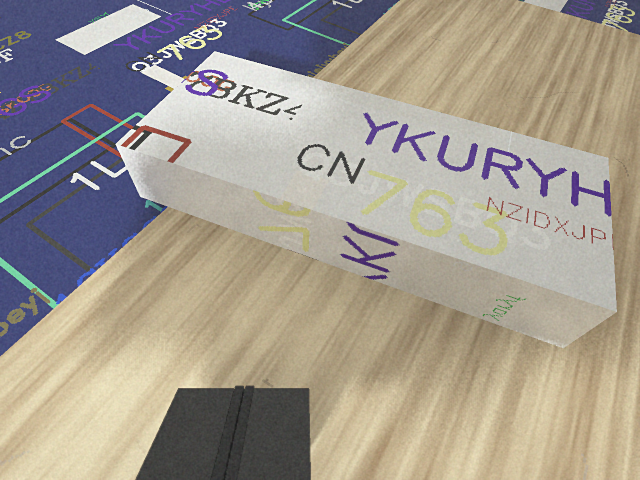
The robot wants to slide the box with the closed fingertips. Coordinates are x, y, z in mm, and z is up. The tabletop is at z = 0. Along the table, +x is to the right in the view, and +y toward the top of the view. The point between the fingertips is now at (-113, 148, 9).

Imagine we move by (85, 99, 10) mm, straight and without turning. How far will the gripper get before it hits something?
About 40 mm

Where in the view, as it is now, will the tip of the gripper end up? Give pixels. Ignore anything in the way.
(541, 90)

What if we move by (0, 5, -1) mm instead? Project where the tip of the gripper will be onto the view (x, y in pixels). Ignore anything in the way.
(249, 396)

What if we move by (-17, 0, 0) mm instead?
(157, 424)

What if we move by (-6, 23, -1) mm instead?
(231, 315)
